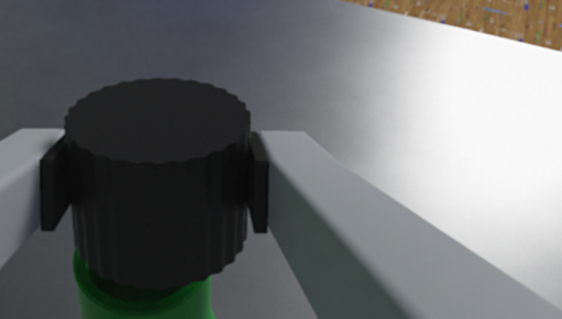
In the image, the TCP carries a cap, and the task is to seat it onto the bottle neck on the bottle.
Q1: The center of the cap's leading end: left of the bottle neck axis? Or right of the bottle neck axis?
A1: right

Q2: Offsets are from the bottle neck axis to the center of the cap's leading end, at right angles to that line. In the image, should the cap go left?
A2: Yes
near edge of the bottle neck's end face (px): (144,311)

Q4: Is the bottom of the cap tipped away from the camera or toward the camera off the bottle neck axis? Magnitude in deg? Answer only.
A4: 13.4° toward

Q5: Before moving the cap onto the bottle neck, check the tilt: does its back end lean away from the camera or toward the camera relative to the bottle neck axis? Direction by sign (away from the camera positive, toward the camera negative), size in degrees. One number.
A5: 13.4

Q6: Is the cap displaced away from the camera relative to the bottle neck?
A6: No

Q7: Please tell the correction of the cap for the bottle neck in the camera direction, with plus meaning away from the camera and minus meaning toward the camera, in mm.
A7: +1.6 mm
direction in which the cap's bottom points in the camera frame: [0.00, 0.92, 0.39]
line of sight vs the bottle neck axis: 38.1°
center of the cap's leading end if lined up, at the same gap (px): (140,224)
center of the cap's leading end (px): (161,229)
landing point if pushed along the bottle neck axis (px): (162,258)
